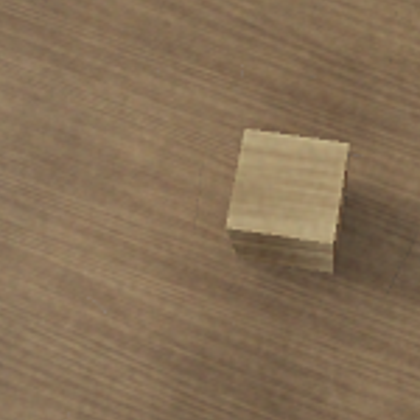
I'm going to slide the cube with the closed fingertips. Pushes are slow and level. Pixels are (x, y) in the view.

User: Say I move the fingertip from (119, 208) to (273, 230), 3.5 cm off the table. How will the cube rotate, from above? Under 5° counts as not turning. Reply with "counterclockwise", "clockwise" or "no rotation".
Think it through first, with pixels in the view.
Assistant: In the view, it goes mostly right.
The center of mass is at (291, 204). Projected to the push's height, it's at (289, 189).
The push's line passes below the center of mass.
Pushing right, below the center of mass, turns it counterclockwise.
Answer: counterclockwise
